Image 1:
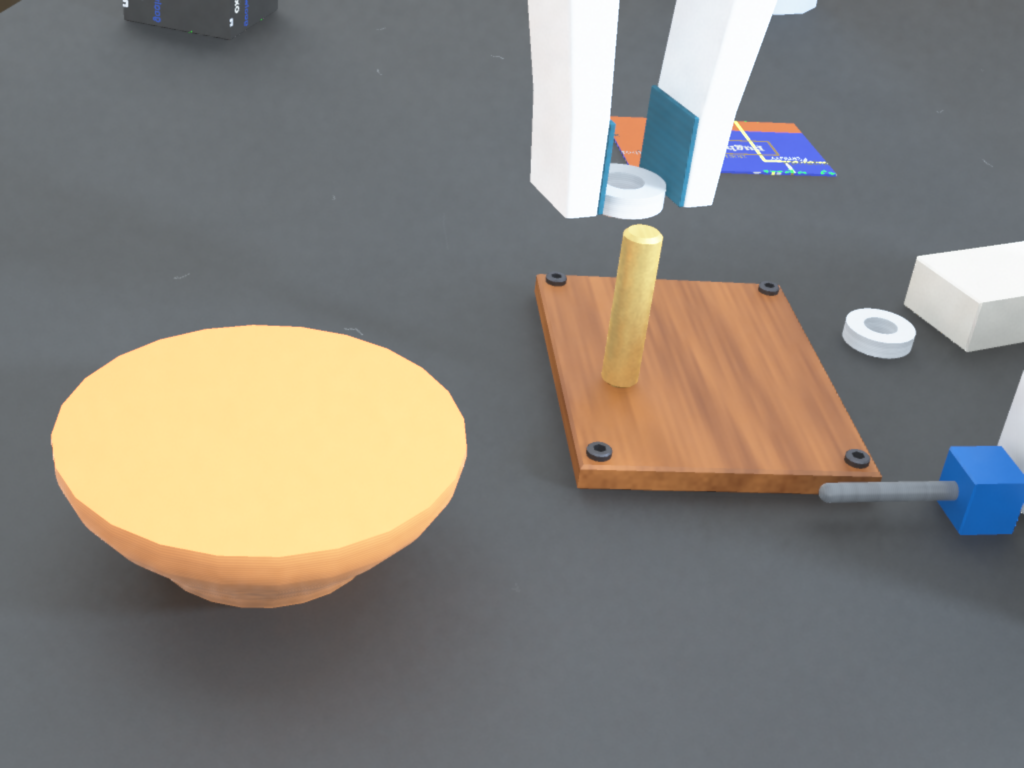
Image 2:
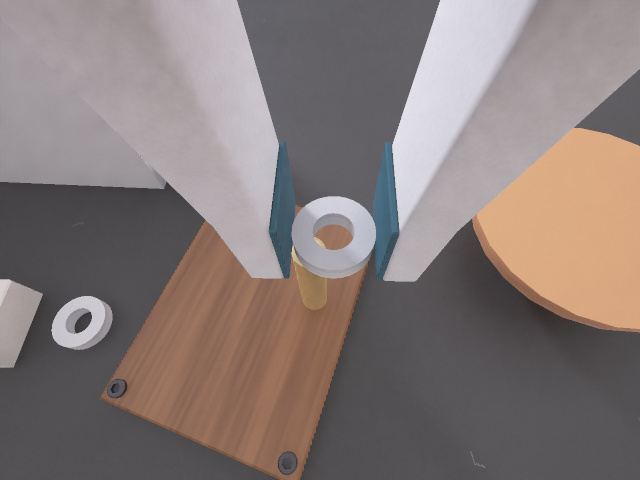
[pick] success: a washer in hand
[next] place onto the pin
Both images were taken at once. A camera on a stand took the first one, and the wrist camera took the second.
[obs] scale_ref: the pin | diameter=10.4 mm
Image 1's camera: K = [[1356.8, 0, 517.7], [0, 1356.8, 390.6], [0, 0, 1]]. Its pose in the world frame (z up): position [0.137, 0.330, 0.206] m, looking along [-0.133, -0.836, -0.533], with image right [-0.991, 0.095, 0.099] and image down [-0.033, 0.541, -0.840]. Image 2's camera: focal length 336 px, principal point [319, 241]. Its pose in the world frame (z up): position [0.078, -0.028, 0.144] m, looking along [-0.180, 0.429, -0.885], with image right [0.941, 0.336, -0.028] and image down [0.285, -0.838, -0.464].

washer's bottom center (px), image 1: [620, 201]
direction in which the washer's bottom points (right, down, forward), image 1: [-0.10, 0.84, 0.53]
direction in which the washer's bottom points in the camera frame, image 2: [0.03, 0.46, 0.89]
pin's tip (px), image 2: [308, 249]
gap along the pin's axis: 9 mm
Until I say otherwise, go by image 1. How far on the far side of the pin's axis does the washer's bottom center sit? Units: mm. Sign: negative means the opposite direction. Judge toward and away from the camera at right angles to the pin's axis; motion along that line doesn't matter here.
-2
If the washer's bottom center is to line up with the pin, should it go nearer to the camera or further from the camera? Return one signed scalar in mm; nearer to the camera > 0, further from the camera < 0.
-2
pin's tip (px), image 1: [643, 231]
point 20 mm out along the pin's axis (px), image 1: [655, 160]
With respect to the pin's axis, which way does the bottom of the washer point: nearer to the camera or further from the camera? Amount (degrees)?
0°
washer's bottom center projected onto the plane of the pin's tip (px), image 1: [616, 231]
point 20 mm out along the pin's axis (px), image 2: [303, 213]
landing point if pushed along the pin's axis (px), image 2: [333, 254]
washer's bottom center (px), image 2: [333, 241]
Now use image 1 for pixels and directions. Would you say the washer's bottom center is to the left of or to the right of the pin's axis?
left
